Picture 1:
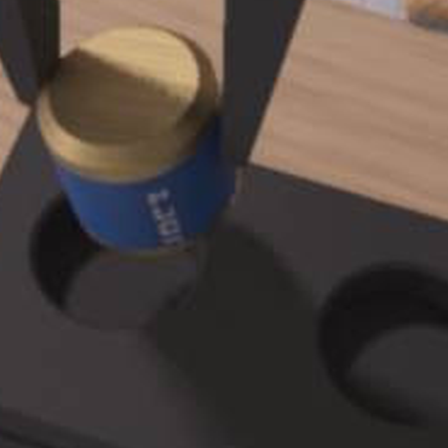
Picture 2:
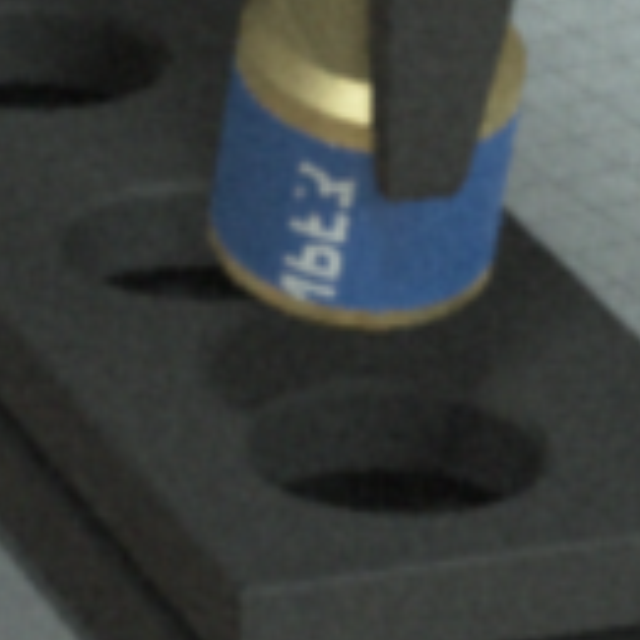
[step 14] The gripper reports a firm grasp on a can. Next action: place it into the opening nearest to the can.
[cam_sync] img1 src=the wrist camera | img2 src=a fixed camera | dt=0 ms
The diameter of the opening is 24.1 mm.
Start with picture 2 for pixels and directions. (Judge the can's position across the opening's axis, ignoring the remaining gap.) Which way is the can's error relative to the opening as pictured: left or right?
Left
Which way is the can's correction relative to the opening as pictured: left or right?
Right
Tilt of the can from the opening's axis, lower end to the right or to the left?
left
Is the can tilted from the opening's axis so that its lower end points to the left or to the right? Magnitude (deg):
left, 5.8 degrees
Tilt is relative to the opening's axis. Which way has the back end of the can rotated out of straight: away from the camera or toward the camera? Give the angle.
Toward the camera, 12.1°
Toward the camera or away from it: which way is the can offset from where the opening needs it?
Away
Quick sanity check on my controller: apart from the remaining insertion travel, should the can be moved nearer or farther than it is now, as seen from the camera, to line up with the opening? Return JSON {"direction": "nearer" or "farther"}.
{"direction": "nearer"}
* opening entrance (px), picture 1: (116,250)
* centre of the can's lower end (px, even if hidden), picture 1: (158,192)
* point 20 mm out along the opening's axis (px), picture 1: (117,177)
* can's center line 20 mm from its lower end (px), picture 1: (128,102)
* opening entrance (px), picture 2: (394,446)
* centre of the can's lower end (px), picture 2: (346,260)
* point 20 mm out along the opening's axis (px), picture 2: (406,218)
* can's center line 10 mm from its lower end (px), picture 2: (363,159)
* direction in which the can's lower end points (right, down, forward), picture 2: [-0.15, 0.84, 0.52]
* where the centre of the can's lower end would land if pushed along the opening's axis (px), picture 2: (338,425)
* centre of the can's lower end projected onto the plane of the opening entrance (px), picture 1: (155,244)
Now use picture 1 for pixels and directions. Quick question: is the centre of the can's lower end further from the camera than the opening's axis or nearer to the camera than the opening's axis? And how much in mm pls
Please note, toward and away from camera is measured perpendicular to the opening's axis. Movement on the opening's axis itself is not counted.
further, 1.2 mm
